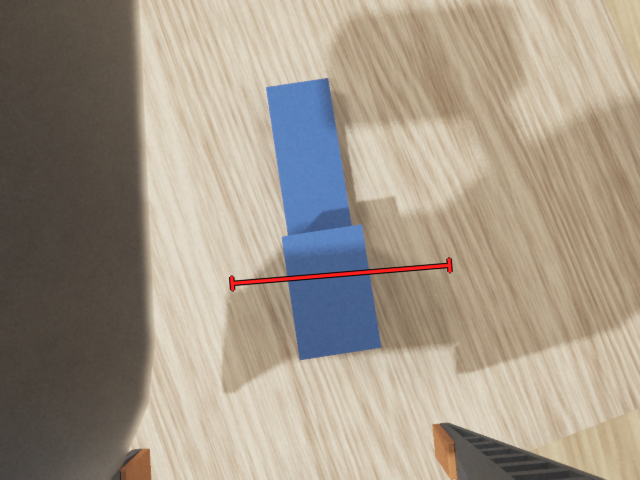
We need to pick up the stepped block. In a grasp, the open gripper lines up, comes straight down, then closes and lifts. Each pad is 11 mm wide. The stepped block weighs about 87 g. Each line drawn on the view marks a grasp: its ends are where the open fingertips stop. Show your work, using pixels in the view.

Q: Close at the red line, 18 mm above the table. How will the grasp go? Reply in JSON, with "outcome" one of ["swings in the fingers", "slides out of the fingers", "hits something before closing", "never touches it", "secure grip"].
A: Open fingertips: (232, 283) and (449, 265)
Way in: clear.
The fingers overlap it by 42 mm from their tips.
Width at the pads: 28 mm
Once gripped, the pads press on it about 5° from head-on.
Weight: about 87 g
Center of mass: (323, 251), 10 mm horizontally from the middle of where it's gripped
The pads can hold that.
Answer: {"outcome": "secure grip"}
